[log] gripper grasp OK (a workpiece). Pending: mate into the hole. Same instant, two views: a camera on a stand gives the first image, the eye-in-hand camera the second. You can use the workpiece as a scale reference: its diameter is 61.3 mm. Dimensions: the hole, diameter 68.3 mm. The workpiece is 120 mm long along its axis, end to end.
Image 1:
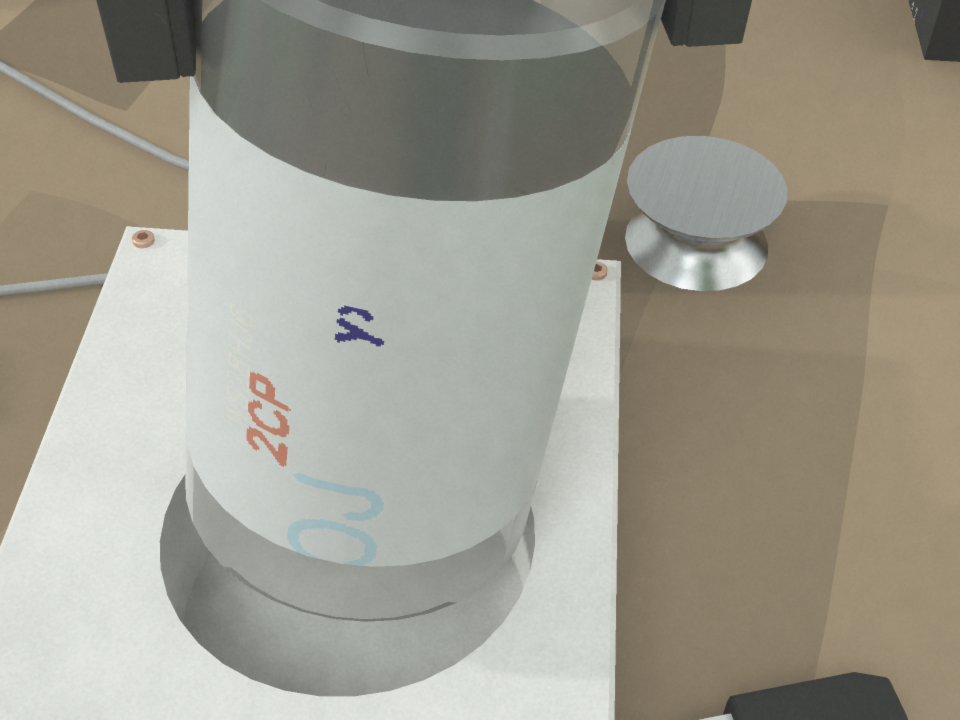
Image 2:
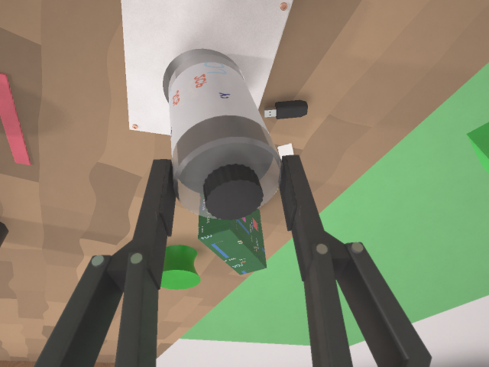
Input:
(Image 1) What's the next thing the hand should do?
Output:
Tilt the workpiece's back end 8° left and 4° closer to the camera, pivoting on its leading end. Move the workpiece 2.7 mm closer to the camera. Then guide it straight in.
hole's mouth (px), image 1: [348, 529]
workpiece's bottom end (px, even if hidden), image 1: [358, 489]
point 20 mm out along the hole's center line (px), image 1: [343, 460]
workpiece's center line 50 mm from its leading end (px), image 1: [388, 273]
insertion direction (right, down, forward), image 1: [-0.02, 0.68, 0.73]
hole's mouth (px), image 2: [205, 90]
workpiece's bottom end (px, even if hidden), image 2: [207, 92]
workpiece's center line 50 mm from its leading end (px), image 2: [216, 126]
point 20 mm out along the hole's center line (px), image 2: [204, 103]
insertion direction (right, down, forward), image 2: [-0.07, -0.75, 0.66]
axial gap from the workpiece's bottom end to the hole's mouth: 8.0 mm
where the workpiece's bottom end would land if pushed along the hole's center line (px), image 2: [207, 87]
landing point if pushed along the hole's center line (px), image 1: [360, 516]
